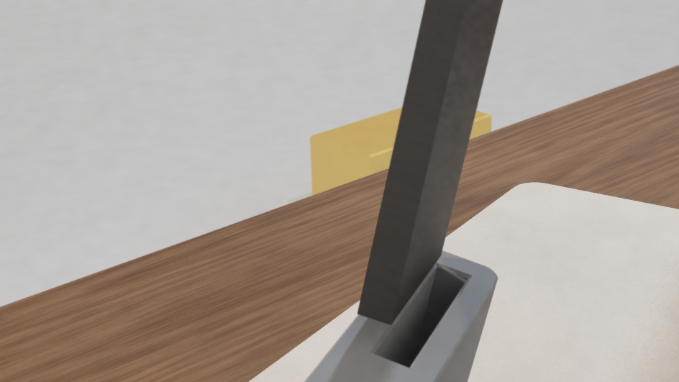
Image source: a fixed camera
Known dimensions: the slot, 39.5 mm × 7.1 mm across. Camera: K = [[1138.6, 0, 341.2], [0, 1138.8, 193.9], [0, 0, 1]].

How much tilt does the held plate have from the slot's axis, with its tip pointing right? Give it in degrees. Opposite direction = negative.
1
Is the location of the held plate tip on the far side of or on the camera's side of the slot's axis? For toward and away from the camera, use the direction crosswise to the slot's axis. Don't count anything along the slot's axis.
Far side
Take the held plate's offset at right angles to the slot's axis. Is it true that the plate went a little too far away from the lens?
Yes
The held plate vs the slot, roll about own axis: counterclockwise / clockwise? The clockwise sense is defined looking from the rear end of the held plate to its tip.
Counterclockwise
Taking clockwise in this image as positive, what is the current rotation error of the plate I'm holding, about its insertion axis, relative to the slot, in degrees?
-2°
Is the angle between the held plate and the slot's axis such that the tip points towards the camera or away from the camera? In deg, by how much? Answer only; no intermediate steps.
Towards, 6°
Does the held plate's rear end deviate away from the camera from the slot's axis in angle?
Yes
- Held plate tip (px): (402, 283)
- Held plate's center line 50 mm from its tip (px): (457, 42)
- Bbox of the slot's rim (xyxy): [374, 264, 468, 365]
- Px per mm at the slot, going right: 5.0
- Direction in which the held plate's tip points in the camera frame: [-0.19, 0.92, 0.35]
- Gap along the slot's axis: 4 mm
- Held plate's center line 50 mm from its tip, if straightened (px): (460, 51)
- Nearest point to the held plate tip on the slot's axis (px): (428, 295)
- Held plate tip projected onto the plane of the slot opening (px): (398, 298)
